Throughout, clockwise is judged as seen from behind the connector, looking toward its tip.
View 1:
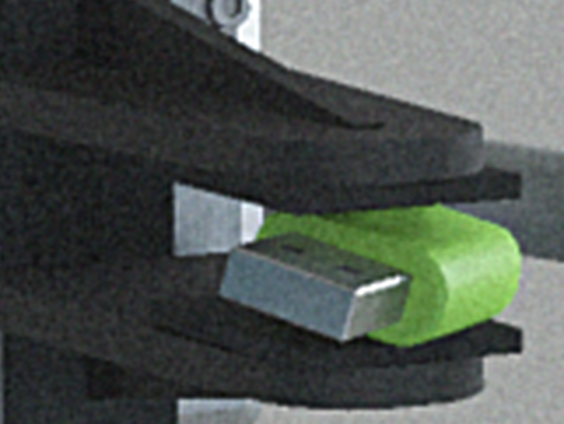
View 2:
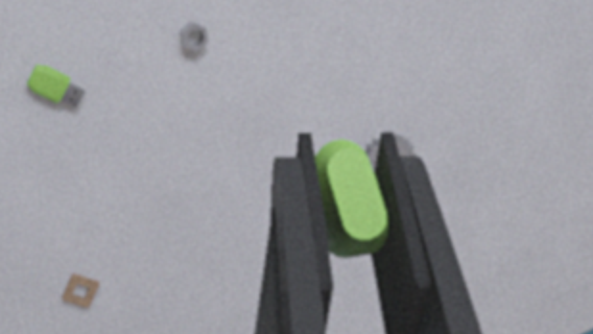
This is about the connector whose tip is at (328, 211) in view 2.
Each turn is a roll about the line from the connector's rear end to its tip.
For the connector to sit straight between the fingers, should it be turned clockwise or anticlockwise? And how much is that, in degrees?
Clockwise, 16 degrees
